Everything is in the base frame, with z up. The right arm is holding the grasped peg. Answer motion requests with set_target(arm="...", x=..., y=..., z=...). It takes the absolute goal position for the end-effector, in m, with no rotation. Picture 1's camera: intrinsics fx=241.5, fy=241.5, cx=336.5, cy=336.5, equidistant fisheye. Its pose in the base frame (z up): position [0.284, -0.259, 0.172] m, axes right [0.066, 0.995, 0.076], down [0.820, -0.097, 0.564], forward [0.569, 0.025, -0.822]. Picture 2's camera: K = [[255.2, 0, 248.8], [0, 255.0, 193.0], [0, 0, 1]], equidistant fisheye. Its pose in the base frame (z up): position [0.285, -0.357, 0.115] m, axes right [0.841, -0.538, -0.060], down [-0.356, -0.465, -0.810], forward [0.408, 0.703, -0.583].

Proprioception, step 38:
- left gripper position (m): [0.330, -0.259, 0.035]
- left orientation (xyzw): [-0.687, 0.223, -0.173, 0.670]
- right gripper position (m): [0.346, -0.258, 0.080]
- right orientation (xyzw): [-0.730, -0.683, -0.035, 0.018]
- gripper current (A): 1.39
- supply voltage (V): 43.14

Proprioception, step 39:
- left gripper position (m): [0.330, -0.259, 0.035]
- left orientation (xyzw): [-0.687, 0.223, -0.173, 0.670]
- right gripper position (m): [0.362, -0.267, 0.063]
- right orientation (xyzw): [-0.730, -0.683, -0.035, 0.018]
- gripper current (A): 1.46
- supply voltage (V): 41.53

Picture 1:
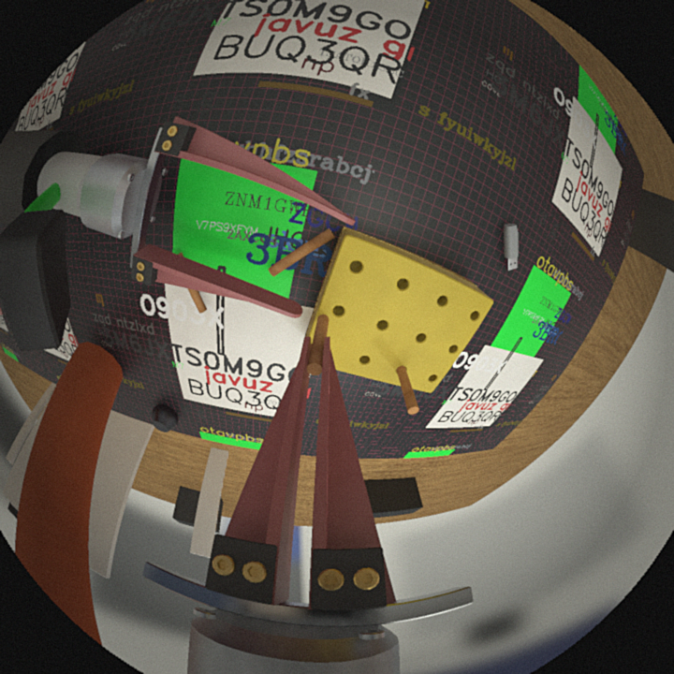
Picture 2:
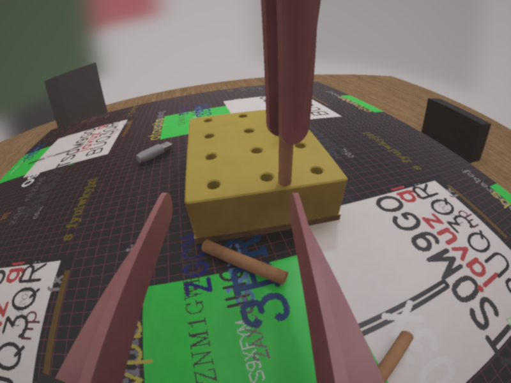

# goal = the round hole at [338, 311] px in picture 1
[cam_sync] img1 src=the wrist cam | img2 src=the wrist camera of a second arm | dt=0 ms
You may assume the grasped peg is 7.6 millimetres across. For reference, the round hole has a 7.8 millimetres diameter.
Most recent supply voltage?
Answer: 41.53 V
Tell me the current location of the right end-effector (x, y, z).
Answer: [0.362, -0.267, 0.063]
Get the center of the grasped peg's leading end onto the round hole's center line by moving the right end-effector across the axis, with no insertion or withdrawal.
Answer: set_target(arm="right", x=0.357, y=-0.257, z=0.064)
